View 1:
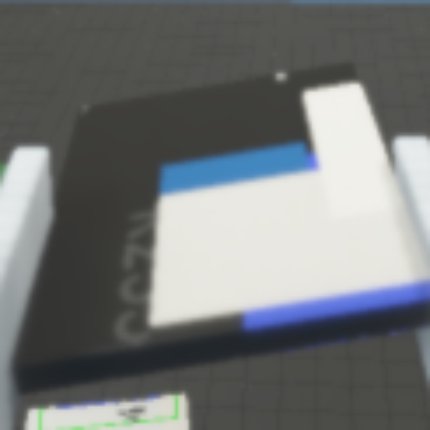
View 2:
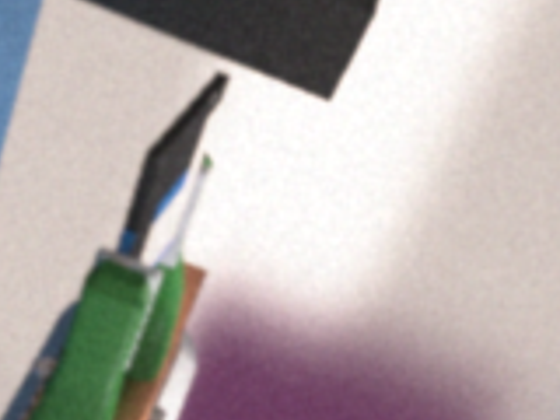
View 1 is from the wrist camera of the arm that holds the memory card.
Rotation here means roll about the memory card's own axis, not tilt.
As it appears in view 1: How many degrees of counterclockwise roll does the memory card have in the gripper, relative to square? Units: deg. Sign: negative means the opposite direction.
7.7

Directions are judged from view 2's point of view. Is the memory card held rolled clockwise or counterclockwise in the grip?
clockwise

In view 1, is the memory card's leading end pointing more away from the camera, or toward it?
away

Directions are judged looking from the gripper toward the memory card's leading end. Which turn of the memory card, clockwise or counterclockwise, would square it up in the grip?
clockwise
